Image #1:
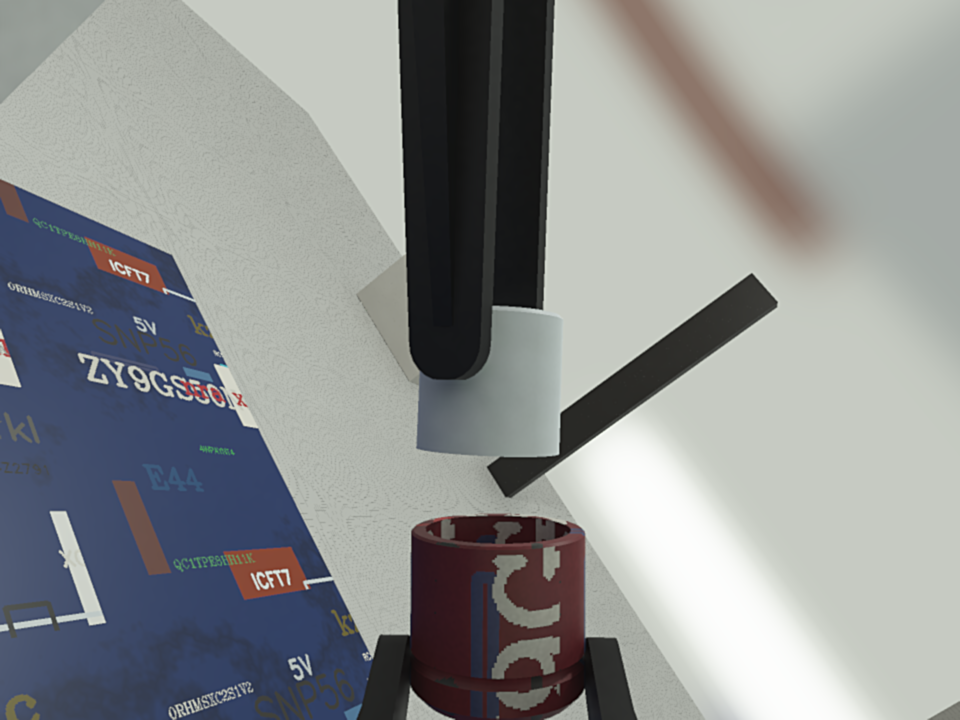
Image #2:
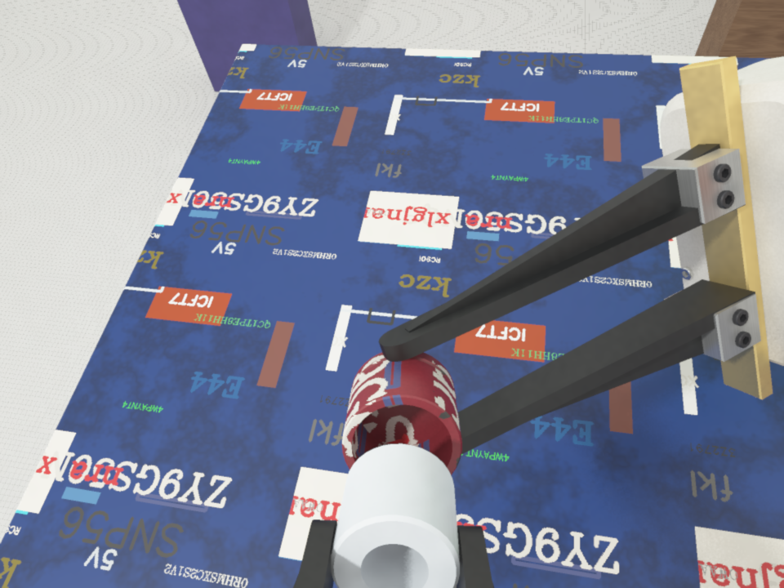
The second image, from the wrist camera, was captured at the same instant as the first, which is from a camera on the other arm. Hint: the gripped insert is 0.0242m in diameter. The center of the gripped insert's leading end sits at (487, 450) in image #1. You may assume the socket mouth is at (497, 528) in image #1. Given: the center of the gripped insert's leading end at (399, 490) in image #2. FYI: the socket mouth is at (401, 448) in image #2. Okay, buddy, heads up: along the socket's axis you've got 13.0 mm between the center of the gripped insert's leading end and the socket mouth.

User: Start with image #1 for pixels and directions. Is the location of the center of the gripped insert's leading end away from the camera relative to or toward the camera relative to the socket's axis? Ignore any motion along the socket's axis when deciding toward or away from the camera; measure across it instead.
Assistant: Away

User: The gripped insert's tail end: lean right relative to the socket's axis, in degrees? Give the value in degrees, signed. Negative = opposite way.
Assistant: 2.0

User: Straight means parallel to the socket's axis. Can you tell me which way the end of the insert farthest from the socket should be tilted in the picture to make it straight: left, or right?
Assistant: Left

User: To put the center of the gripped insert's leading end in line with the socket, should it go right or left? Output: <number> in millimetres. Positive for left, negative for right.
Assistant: -1.8

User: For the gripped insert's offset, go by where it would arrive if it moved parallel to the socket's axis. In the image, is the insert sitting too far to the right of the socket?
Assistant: No
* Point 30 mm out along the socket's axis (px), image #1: (498, 349)
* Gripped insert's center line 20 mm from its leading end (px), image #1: (492, 333)
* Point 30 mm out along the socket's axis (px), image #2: (399, 540)
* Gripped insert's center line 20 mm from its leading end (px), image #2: (395, 558)
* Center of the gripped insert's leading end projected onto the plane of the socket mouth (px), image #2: (400, 455)
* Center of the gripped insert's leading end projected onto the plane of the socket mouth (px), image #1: (487, 527)
